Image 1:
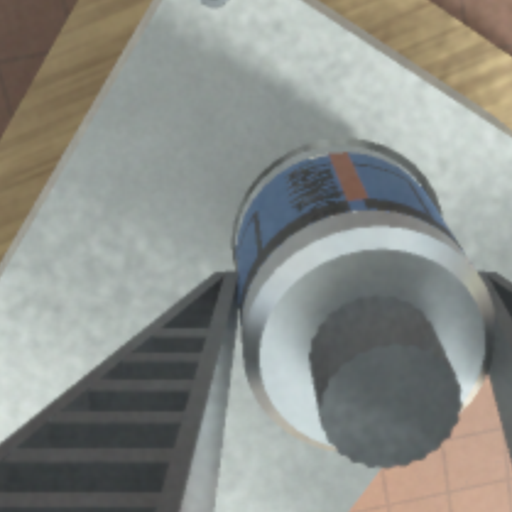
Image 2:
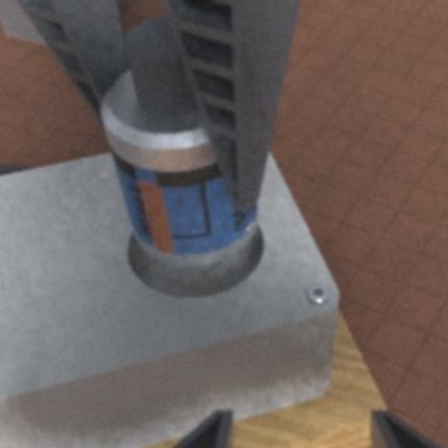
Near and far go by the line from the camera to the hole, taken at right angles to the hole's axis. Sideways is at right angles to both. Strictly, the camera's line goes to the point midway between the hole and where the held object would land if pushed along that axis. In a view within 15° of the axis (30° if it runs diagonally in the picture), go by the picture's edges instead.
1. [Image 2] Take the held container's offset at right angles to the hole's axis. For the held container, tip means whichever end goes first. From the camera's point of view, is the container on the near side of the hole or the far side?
The far side.

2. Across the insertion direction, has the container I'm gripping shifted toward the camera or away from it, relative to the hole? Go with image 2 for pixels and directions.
It has shifted away from the camera.

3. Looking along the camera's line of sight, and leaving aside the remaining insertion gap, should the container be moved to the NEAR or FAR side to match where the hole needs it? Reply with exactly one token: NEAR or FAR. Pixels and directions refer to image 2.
NEAR

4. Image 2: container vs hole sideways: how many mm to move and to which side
1.0 mm, left
